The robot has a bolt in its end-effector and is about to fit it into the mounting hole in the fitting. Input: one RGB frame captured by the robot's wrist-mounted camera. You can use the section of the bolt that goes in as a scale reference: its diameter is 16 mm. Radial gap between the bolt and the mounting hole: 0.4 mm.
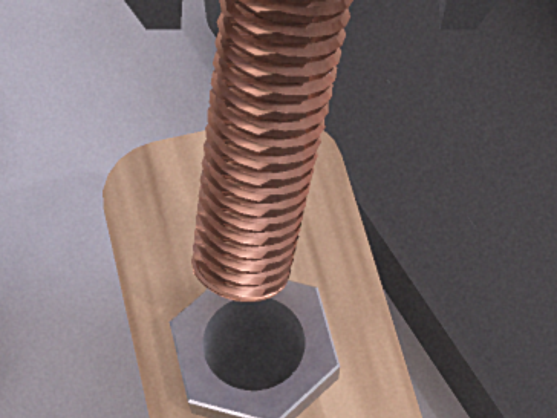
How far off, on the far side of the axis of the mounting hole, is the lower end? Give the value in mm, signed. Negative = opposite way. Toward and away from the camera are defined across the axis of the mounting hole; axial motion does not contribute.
8.7
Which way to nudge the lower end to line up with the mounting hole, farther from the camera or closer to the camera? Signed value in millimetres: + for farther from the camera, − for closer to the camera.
-8.7
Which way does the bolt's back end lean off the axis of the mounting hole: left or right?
Right
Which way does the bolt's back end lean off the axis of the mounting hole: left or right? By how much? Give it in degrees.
Right, 13°
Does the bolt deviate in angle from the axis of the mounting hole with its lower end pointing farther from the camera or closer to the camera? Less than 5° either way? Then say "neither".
Closer
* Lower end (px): (240, 269)
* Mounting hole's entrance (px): (253, 342)
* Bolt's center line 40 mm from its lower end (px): (282, 24)
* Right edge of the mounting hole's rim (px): (304, 336)
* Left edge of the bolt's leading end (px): (194, 266)
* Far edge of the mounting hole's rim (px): (248, 296)
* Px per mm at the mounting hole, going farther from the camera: 5.7
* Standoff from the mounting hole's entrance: 9.0 mm
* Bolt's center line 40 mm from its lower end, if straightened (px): (219, 104)
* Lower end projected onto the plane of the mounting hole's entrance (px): (243, 294)
